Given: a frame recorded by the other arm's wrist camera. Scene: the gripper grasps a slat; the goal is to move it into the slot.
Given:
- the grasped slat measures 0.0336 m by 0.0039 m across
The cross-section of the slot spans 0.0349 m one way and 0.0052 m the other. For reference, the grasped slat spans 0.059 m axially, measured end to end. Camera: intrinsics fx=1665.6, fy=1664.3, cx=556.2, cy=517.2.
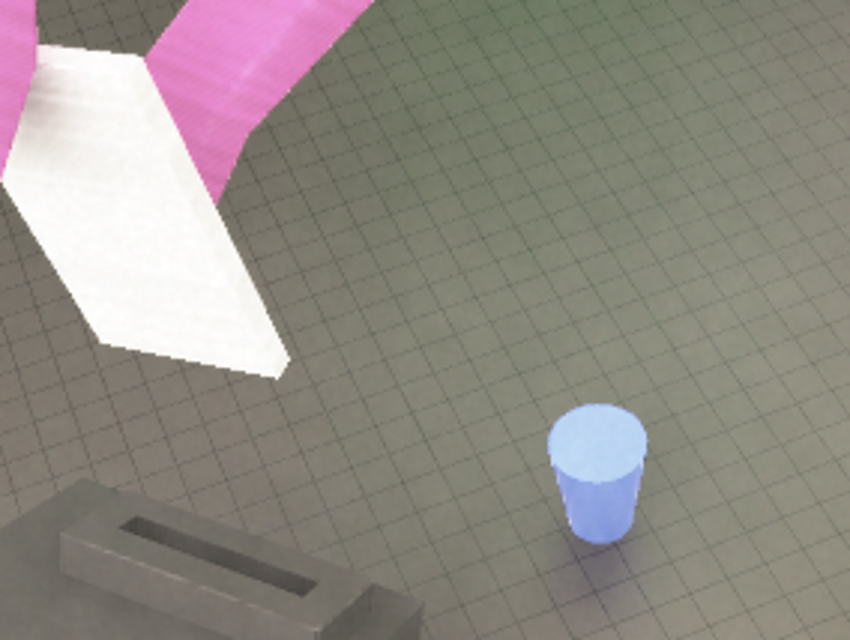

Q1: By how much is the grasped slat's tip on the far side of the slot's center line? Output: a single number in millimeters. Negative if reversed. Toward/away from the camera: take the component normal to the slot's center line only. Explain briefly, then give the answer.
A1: Tip at (194, 351), slot at (218, 555)
Gap along the axis ≈ 31.0 mm
Pushed straight in, it lands at (186, 520)
Its miss has a component of 33.5 px farther from the camera
Scale that way ≈ 3.15 px/mm
Offset = 33.5 / 3.15 = 10.6 mm
Answer: 10.6

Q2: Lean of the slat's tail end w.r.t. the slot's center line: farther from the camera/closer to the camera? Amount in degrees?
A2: 22° closer

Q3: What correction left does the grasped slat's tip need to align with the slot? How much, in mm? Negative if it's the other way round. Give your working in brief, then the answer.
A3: Tip at (194, 351), slot at (218, 555)
Gap along the axis ≈ 31.0 mm
Pushed straight in, it lands at (186, 520)
Its miss has a component of 33.2 px left
Scale that way ≈ 6.21 px/mm
Offset = 33.2 / 6.21 = 5.3 mm
Answer: -5.3

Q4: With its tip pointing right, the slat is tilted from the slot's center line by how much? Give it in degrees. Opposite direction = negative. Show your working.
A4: Tip at (194, 351)
50 mm back along its center line: (57, 107)
If it were straight, that would be at (208, 34)
The difference has a component of 142.7 px left
At about 7.47 px/mm, that's 142.7 / 7.47 = 19.1 mm
Its tail end leans asin(19.1 / 50) = 22° that way, so its tip points right
Answer: 22

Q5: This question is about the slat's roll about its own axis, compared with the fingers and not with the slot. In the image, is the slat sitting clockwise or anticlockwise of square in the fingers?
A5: anticlockwise

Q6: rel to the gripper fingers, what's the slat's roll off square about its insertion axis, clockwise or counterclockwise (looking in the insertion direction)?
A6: counterclockwise

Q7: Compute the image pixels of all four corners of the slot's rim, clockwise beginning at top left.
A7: (117, 528), (136, 515), (320, 582), (303, 597)

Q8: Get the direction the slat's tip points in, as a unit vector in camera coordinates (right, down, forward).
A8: [0.19, 0.58, 0.79]

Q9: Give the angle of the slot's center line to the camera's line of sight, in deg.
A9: 58

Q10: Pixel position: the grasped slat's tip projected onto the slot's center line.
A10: (227, 383)

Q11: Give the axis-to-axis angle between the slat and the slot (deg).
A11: 31
